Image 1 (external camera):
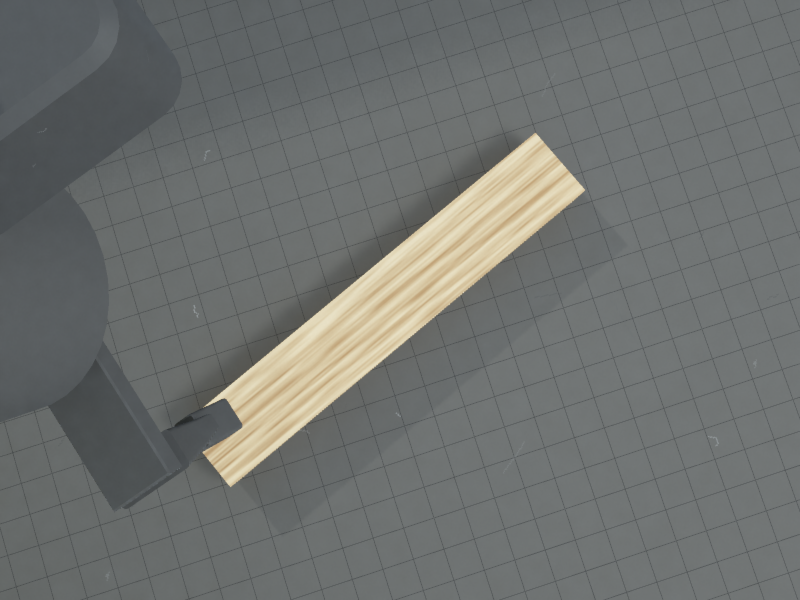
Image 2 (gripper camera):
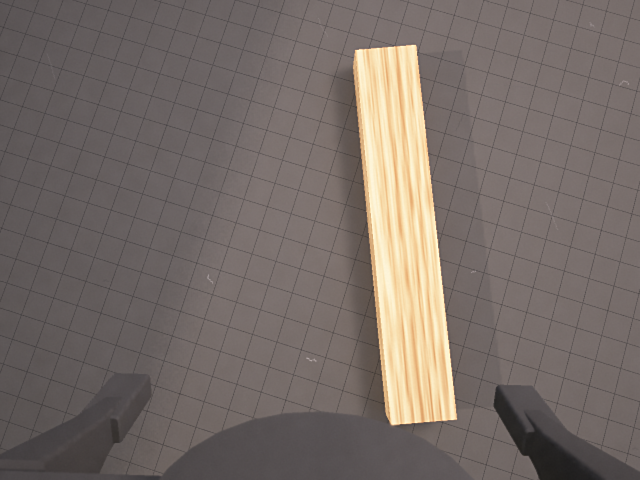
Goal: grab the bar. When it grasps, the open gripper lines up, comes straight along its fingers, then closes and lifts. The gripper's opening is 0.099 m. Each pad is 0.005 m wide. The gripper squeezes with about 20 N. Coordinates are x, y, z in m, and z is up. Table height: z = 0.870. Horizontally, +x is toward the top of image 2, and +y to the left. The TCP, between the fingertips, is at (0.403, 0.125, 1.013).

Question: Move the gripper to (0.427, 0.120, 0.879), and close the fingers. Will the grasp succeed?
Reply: No.

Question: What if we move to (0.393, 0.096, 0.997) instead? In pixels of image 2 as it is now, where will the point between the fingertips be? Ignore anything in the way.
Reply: (411, 408)

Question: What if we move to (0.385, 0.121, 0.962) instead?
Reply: (332, 404)

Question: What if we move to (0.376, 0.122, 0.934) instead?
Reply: (329, 406)

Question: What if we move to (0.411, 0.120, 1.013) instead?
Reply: (337, 361)
